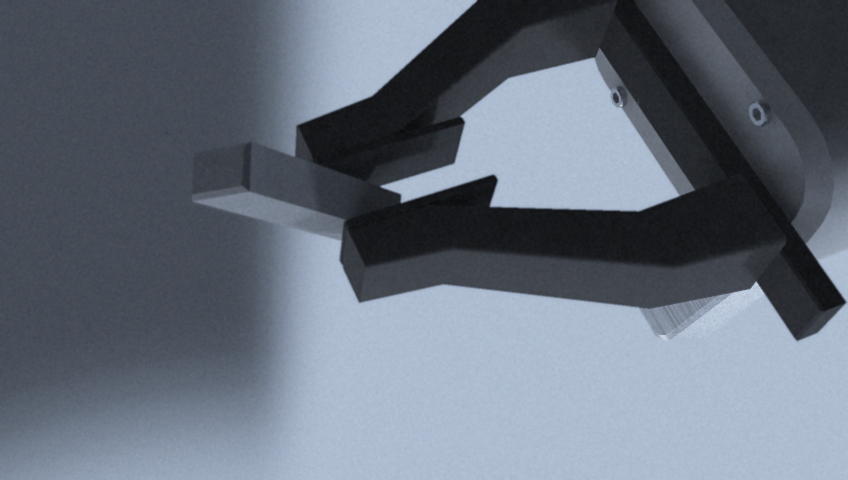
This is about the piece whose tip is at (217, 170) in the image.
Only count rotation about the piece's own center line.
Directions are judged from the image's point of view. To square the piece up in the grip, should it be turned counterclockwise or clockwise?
Counterclockwise
